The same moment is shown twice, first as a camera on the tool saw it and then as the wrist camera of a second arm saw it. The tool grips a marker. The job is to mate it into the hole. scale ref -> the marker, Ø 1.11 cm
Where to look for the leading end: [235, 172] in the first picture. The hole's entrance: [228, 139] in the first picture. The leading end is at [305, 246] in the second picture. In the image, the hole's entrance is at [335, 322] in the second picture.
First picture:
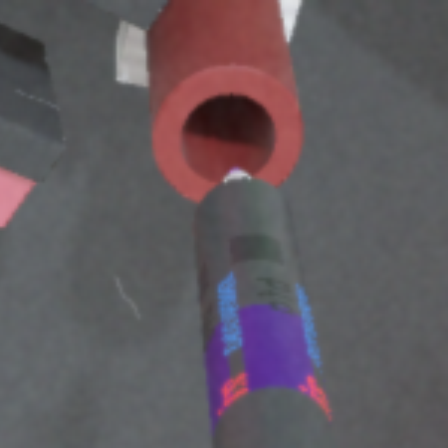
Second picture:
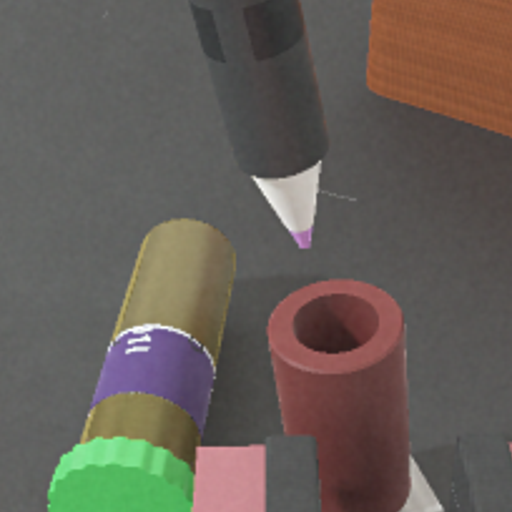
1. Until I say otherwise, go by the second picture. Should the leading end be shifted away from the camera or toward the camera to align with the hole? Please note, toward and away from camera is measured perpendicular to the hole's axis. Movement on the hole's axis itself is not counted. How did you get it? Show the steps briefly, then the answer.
The second picture: leading end at [305, 246], hole at [335, 322]
The first picture: leading end at [235, 172], hole at [228, 139]
Let g be the gap along the axis, d the offset away from the second picture's camera, and s the offset to the right in the second picture
s ≈ -2.7 mm
In the second picture it looks 9.9 mm out along the axis: 0.73 g + 0.68 d + 0.01 s = 9.9
In the first picture it looks 0.4 mm across the axis (right is positive): 0.77 d - 0.63 s = 0.4
Solving: g = 15.2 mm, d = -1.7 mm
So: Away
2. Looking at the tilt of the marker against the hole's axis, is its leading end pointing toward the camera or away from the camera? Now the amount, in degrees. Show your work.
Leading end at [305, 246]
30 mm back along its center line: [255, 43]
If it were straight, that would be at [276, 32]
The difference has a component of 7.7 px toward the camera
At about 4.21 px/mm, that's 7.7 / 4.21 = 1.8 mm
Its rear end leans asin(1.8 / 30) = 3° that way, so its leading end points away from the camera
So: Away, 3 degrees
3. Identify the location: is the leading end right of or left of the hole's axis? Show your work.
Leading end at [305, 246], hole at [335, 322]
Gap along the axis ≈ 15.1 mm
Pushed straight in, it lands at [316, 333]
Its miss has a component of 19.9 px left
Scale that way ≈ 7.45 px/mm
Offset = 19.9 / 7.45 = 2.7 mm
So: Left
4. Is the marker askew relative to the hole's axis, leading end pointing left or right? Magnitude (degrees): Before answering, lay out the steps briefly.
Leading end at [305, 246]
30 mm back along its center line: [255, 43]
If it were straight, that would be at [276, 32]
The difference has a component of 21.6 px left
At about 9.41 px/mm, that's 21.6 / 9.41 = 2.3 mm
Its rear end leans asin(2.3 / 30) = 4° that way, so its leading end points right
So: Right, 4 degrees
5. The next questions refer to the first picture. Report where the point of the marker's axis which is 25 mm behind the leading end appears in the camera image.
[247, 260]
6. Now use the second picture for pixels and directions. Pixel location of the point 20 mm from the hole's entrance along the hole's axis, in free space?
[322, 204]
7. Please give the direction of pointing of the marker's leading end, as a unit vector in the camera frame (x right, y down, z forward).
[0.20, 0.58, 0.79]
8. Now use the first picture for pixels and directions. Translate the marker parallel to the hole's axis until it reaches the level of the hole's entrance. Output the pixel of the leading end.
[228, 114]
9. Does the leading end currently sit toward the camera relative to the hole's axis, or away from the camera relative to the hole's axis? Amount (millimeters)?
Toward, 3.2 mm
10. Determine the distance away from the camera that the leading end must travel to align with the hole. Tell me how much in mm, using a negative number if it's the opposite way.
3.2
